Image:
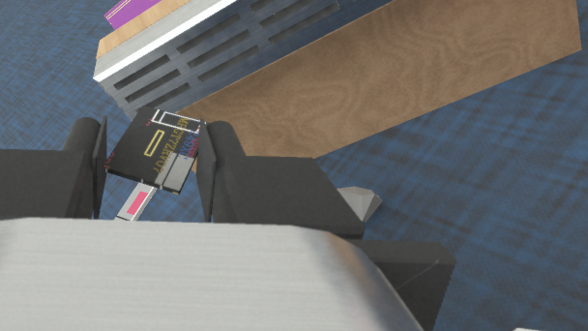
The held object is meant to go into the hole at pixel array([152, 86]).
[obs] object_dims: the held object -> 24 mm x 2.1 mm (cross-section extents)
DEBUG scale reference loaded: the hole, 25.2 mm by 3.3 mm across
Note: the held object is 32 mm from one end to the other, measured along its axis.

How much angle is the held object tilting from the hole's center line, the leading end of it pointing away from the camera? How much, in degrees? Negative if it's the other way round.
0
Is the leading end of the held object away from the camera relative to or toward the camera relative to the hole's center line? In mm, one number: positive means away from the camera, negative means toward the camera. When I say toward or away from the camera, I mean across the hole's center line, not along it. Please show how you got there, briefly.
Leading end at (175, 116), hole at (152, 86)
Gap along the axis ≈ 29.9 mm
Pushed straight in, it lands at (174, 67)
Its miss has a component of 18.7 px toward the camera
Scale that way ≈ 2.17 px/mm
Offset = 18.7 / 2.17 = 8.6 mm
So: -8.6
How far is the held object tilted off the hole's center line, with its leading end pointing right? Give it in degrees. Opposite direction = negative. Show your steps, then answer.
Leading end at (175, 116)
30 mm back along its center line: (142, 176)
If it were straight, that would be at (177, 180)
The difference has a component of 35.2 px left
At about 3.45 px/mm, that's 35.2 / 3.45 = 10.2 mm
Its back end leans asin(10.2 / 30) = 20° that way, so its leading end points right
So: +20
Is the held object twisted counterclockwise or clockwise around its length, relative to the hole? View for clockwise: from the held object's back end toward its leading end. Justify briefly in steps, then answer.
Across its leading end, its midline runs from (142, 107) to (210, 125)
Matched to the hole, that would run from (148, 125) to (206, 106)
So it's rolled about 36° clockwise
So: Clockwise
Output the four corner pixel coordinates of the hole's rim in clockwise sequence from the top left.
(124, 98), (177, 68), (181, 74), (128, 103)
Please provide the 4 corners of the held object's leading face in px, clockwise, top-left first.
(142, 105), (210, 122), (210, 127), (142, 109)
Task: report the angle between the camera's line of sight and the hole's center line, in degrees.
35°
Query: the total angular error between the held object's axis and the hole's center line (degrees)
20°
